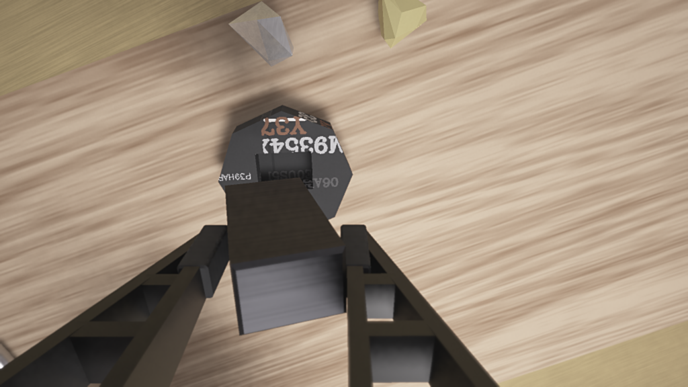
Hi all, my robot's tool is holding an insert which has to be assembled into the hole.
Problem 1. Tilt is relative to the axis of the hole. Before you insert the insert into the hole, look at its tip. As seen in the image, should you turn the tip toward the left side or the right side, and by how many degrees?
The right side, 10 degrees

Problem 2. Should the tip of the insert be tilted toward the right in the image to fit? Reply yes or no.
yes

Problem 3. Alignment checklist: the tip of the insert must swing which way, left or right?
right

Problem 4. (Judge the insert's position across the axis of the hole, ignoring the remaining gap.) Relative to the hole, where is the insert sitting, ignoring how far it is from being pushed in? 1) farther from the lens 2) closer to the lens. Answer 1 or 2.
2

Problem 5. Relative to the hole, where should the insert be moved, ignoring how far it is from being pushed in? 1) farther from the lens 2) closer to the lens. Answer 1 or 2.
1

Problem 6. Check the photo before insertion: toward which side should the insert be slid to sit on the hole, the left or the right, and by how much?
The right, 5.3 mm

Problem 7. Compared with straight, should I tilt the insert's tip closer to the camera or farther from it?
Closer to the camera.

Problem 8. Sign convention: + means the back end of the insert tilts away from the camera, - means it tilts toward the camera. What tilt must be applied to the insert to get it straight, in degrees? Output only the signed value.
+6

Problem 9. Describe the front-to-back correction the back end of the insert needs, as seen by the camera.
Leaning away from the camera
